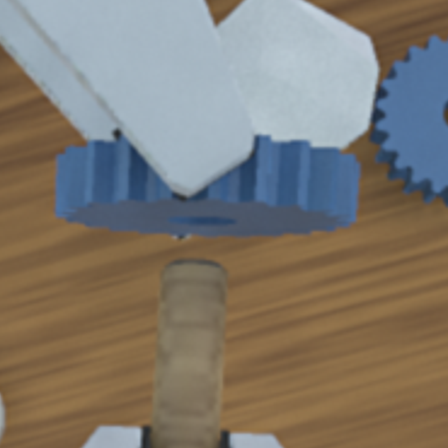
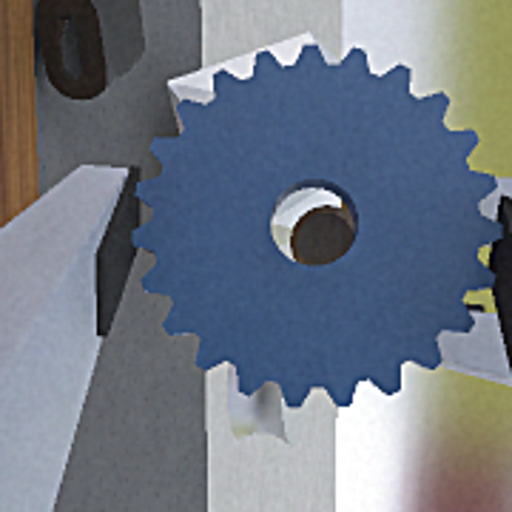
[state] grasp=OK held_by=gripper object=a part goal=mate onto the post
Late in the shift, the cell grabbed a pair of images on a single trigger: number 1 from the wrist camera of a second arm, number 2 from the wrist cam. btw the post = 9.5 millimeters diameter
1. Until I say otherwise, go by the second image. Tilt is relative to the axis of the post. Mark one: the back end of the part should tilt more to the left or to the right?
left
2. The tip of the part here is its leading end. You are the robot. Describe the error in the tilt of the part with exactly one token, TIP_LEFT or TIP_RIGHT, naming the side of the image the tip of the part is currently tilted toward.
TIP_LEFT
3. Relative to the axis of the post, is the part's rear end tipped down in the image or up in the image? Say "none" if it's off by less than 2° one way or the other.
none
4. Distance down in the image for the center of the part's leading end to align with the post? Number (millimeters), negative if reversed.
0.7
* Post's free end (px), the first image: (194, 265)
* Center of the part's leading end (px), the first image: (201, 221)
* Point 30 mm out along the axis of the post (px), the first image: (206, 60)
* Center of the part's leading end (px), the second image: (312, 229)
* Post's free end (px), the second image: (325, 241)
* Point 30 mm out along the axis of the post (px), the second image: (279, 207)
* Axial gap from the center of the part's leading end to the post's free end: 6.7 mm
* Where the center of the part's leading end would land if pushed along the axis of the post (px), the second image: (321, 235)
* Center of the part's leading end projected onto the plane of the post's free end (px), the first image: (199, 267)
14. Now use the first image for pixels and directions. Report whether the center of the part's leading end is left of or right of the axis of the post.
Right
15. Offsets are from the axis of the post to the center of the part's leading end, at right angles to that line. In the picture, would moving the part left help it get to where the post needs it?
Yes
